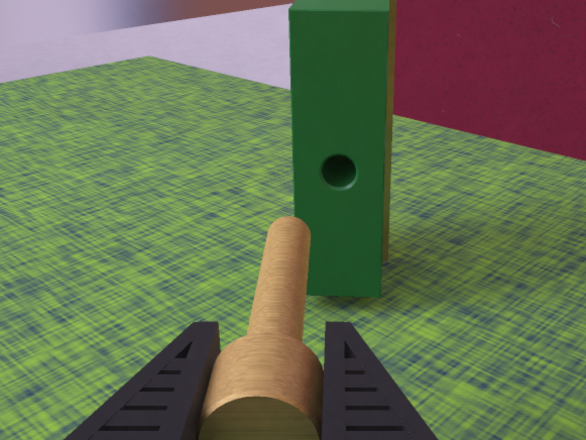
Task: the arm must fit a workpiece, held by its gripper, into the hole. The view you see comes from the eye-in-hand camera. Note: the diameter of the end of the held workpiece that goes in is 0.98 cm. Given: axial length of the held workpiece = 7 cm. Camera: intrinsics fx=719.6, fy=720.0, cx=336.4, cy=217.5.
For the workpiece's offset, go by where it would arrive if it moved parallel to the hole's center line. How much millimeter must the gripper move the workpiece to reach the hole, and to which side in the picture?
9 mm to the right
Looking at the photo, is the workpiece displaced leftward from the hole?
Yes
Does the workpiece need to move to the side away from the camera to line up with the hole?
Yes
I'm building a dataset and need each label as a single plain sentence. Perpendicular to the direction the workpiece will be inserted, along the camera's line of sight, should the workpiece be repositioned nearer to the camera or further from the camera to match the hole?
It should be repositioned further from the camera.
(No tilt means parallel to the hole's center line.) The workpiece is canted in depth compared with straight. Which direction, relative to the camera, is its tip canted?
Away from the camera
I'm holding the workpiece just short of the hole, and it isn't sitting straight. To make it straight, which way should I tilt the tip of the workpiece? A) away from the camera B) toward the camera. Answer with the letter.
B
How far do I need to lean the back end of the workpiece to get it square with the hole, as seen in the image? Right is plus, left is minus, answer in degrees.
-3°
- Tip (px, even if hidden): (289, 234)
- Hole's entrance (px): (338, 172)
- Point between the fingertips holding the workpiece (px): (272, 341)
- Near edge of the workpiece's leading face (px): (292, 218)
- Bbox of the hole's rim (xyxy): [321, 156, 356, 188]
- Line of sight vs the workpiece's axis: 25°
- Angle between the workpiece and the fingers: 0°
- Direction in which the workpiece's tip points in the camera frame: [0.00, -0.40, 0.92]
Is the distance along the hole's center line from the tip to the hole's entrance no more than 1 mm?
No
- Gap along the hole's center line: 66 mm
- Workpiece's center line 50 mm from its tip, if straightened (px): (252, 365)
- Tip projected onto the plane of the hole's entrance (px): (315, 142)
